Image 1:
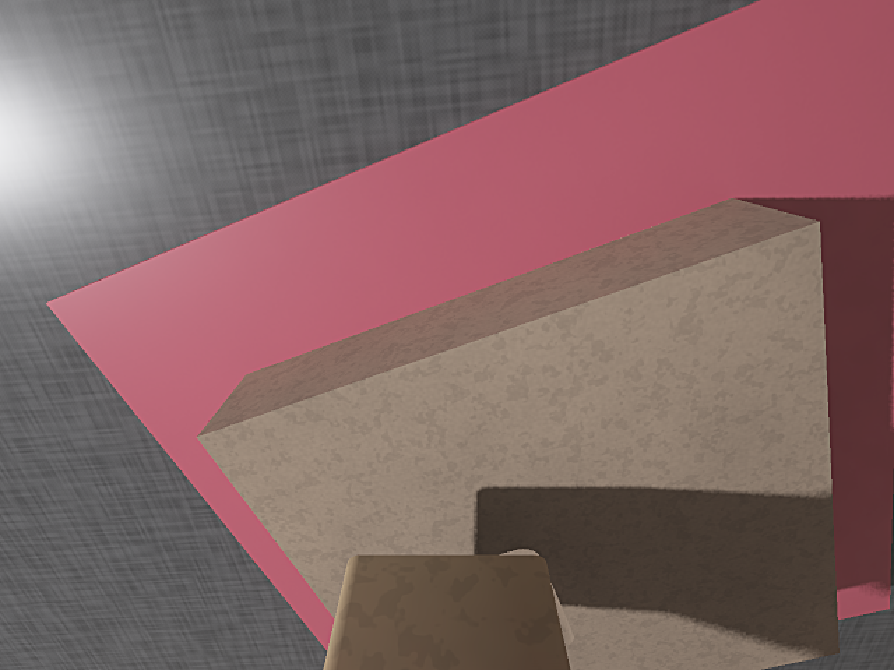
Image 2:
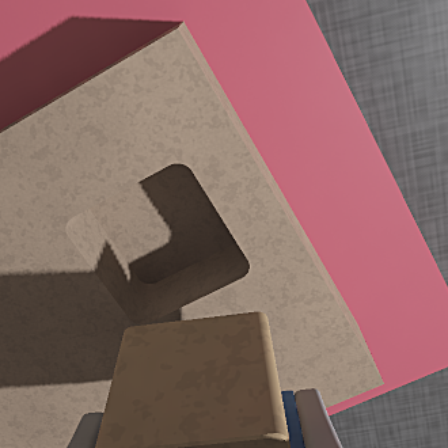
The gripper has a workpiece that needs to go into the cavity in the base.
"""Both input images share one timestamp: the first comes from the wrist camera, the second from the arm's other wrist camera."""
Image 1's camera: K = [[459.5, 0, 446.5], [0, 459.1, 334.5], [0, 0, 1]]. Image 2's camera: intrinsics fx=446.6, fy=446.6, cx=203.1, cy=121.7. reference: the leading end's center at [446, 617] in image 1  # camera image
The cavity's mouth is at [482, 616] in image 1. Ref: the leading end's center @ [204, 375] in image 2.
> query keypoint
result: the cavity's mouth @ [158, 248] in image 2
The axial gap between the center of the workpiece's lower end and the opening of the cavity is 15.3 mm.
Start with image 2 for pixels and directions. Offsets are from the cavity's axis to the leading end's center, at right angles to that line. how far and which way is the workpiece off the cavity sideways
12.9 mm right
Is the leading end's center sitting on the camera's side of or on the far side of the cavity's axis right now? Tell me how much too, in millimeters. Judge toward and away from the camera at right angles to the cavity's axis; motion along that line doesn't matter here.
20.3 mm to the far side
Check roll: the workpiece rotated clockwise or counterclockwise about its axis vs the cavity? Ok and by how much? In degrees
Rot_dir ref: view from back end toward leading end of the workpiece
21° clockwise
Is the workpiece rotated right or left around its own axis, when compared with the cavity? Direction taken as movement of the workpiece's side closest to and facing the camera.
right
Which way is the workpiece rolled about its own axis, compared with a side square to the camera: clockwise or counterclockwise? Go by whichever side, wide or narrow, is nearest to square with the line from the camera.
counterclockwise
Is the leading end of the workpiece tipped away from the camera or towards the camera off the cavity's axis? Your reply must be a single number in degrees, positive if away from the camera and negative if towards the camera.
0
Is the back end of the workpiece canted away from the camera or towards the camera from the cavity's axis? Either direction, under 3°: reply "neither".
neither
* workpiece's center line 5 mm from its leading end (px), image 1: [446, 649]
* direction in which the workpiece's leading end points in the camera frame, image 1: [0.00, -0.42, 0.91]
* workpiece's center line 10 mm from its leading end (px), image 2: [204, 418]
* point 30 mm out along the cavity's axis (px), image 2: [139, 346]
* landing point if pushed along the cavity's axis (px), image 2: [205, 324]
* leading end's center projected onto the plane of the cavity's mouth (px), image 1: [446, 540]
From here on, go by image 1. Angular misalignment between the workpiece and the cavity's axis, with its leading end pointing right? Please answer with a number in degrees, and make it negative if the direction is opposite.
0
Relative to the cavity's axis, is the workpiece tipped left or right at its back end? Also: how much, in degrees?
0°
